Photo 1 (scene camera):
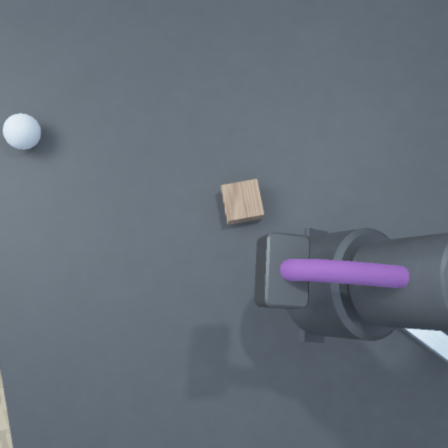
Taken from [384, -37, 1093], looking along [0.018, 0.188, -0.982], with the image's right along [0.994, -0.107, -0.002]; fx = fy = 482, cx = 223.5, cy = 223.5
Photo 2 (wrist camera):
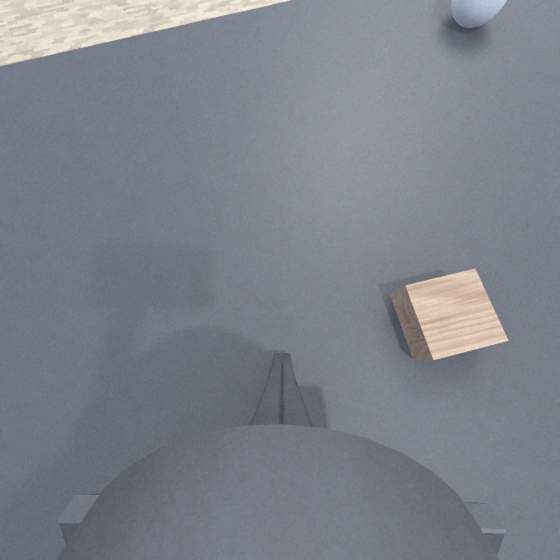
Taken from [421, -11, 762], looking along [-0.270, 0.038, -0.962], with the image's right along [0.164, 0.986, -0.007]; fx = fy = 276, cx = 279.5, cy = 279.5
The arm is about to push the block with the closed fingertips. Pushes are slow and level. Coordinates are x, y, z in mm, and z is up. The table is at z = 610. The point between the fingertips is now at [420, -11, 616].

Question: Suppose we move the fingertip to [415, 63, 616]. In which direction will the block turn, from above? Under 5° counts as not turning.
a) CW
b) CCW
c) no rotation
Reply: c

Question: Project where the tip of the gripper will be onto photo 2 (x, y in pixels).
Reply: [419, 323]

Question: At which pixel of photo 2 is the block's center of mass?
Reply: [443, 315]

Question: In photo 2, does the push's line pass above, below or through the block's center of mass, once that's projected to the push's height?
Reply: Through it
